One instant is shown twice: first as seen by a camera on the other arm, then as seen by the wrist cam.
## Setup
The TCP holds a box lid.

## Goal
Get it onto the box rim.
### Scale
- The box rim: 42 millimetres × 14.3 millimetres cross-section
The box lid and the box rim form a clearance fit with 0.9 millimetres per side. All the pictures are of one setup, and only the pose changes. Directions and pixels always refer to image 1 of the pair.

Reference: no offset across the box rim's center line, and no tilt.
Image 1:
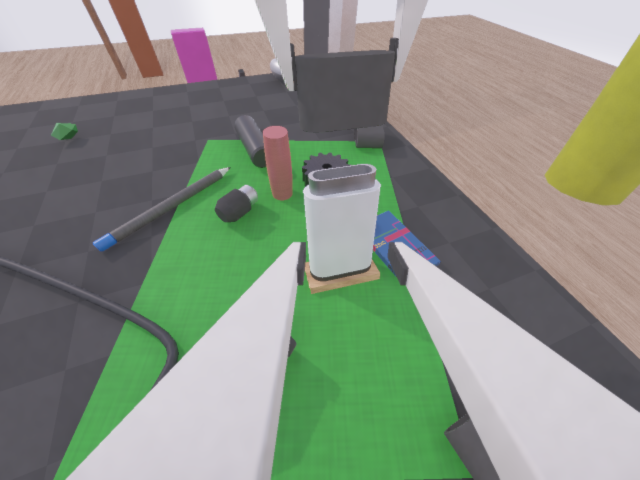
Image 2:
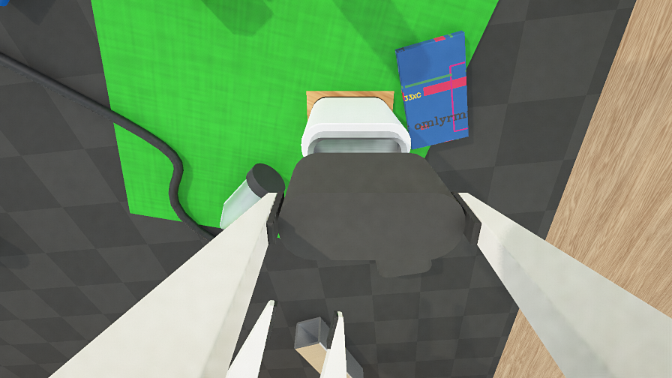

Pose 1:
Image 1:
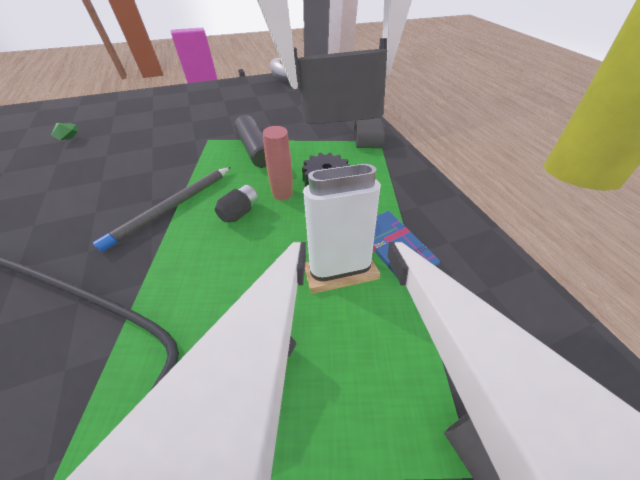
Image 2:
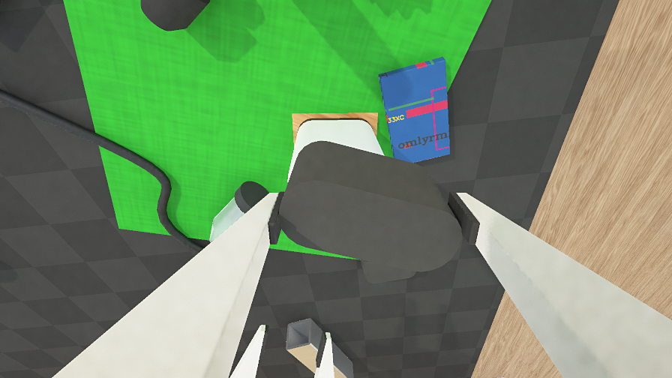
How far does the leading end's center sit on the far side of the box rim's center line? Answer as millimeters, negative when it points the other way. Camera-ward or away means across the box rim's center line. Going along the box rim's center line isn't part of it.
19.8

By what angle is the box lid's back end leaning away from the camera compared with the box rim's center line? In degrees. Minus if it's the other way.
0.3
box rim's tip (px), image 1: x=342, y=172
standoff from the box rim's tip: 26.1 mm

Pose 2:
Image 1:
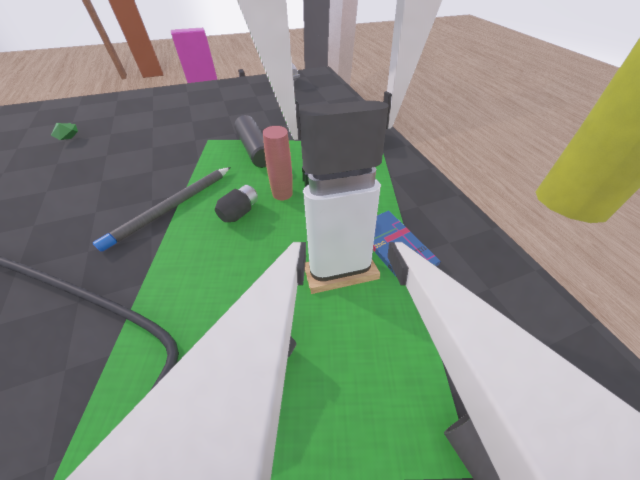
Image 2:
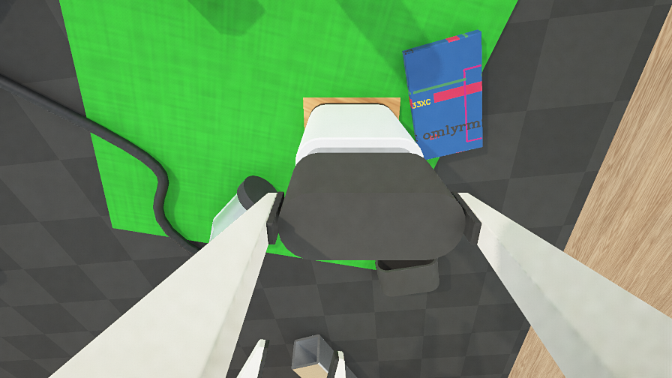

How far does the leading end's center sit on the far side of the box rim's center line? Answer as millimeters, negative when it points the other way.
0.1

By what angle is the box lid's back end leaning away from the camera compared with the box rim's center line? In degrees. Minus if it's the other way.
0.0
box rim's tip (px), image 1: x=342, y=172
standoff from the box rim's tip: 4.9 mm

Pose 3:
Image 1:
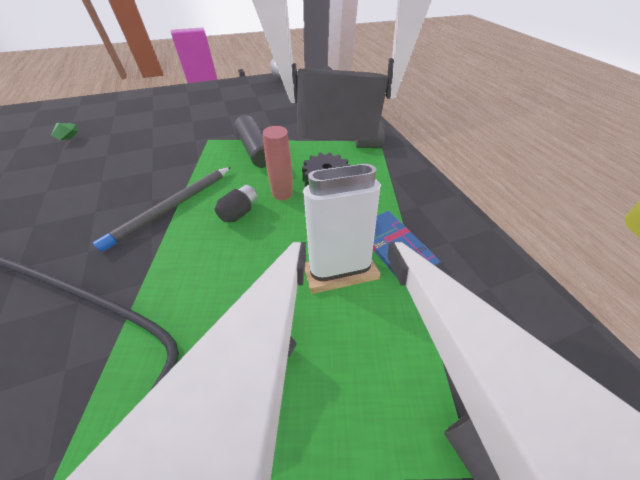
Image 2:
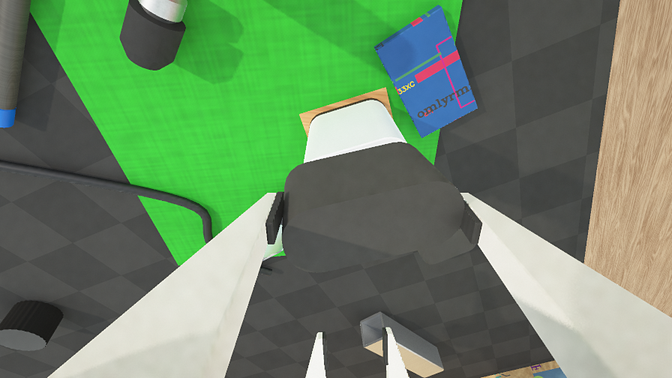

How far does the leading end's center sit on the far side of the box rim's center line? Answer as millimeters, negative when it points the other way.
10.2

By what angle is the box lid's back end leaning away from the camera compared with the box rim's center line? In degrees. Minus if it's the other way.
1.8
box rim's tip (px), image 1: x=342, y=172
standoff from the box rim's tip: 19.0 mm

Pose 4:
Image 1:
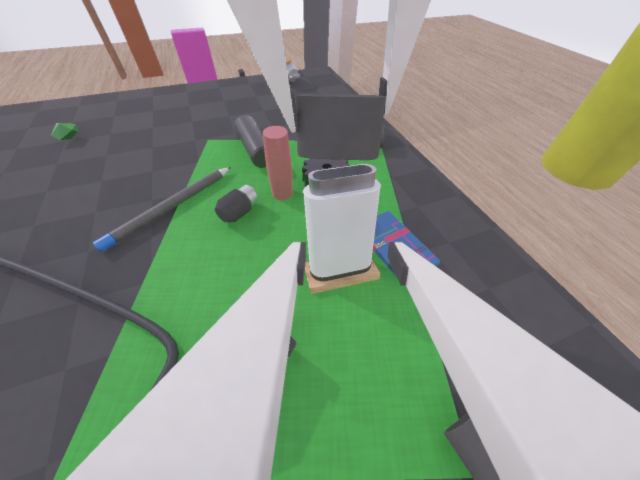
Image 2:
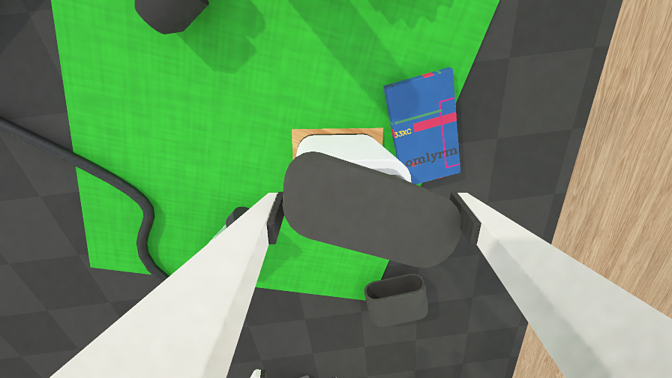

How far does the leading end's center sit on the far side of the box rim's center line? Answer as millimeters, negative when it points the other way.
2.7

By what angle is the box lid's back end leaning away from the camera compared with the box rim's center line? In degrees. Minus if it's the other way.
8.3
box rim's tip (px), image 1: x=342, y=172
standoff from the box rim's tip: 9.5 mm

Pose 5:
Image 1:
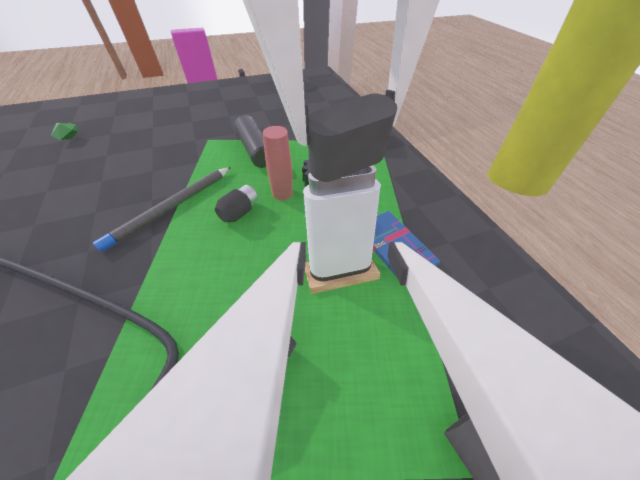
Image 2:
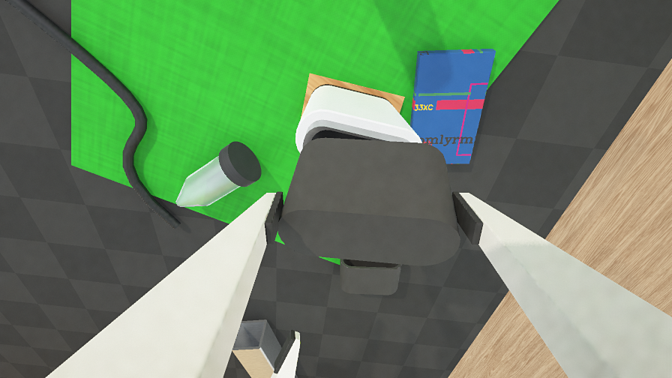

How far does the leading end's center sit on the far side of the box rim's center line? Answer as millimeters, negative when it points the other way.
0.7

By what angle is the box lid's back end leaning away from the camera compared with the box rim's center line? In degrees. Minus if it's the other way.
-20.1
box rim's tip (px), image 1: x=342, y=172
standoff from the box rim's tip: 6.7 mm
